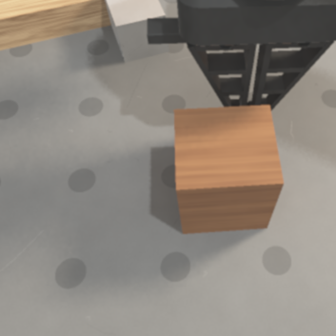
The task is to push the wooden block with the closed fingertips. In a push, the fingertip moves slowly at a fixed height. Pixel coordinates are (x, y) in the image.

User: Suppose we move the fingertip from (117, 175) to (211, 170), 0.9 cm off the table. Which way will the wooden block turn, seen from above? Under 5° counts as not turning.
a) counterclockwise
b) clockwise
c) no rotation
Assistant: b
